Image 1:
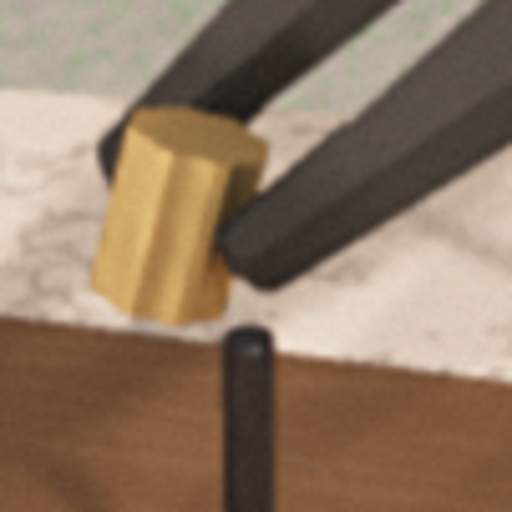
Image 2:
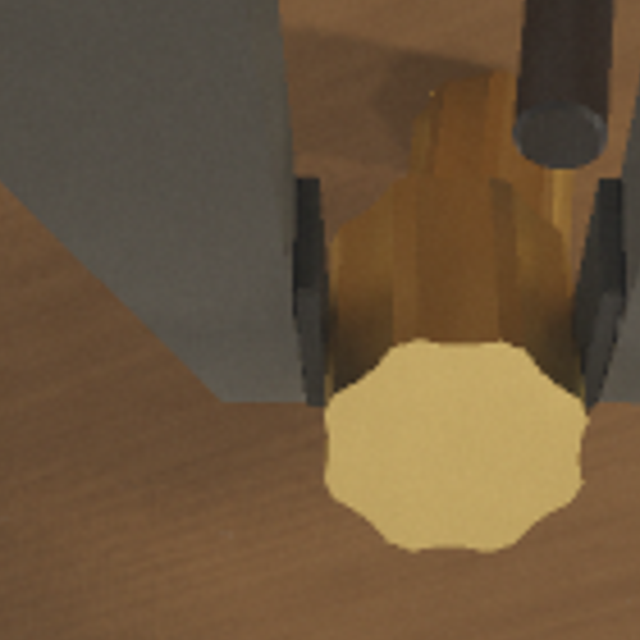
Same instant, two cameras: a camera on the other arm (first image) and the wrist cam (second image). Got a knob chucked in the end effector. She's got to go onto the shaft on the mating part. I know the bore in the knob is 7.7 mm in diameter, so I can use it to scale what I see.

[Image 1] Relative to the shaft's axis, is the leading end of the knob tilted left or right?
left

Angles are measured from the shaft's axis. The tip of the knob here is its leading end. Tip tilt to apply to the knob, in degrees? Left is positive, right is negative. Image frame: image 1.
-15°

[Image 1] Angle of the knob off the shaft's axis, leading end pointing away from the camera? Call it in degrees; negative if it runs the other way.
-5

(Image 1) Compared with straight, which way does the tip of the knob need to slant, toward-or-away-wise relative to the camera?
Away from the camera
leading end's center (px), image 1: (159, 293)
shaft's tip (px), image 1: (248, 335)
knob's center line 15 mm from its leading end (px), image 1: (186, 191)
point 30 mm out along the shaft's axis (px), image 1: (247, 136)
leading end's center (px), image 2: (449, 274)
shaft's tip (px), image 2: (559, 140)
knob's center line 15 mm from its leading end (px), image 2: (452, 383)
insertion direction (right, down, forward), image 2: [0.09, -0.84, 0.54]
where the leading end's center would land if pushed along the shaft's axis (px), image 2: (456, 212)
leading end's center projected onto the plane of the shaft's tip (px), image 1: (160, 337)

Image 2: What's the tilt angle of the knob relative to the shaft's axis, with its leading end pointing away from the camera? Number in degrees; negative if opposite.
15

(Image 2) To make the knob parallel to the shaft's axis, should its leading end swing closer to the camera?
yes

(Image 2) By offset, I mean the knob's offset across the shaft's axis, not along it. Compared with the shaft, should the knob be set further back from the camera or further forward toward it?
Further forward
